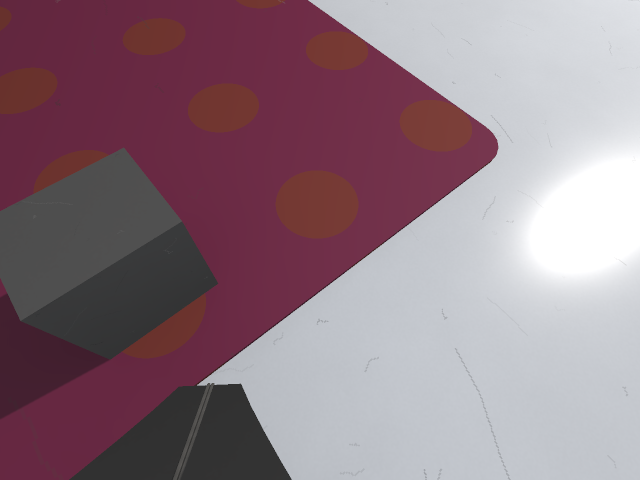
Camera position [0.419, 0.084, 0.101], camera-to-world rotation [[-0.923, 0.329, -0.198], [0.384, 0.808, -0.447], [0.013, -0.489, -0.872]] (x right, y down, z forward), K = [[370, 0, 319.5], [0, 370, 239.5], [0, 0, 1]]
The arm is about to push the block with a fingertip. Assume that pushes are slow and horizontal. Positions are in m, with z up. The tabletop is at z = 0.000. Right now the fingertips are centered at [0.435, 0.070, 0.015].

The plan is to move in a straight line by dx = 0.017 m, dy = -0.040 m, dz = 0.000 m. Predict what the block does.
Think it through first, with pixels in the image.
The push goes from [214, 409] to [105, 274].
In the image, it goes mostly up.
The center of mass is at [116, 258]. Projected to the push's height, it's at [121, 262].
The push's line passes left of the center of mass.
Pushing up, left of the center of mass, turns it clockwise.
Answer: It slides, and turns clockwise by about 35° (seen from above).

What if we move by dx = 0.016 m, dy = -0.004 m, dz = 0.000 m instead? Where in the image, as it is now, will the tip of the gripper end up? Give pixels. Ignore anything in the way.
[131, 421]

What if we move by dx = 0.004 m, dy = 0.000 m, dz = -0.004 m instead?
[200, 421]

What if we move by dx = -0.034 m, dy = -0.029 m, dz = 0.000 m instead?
[311, 245]
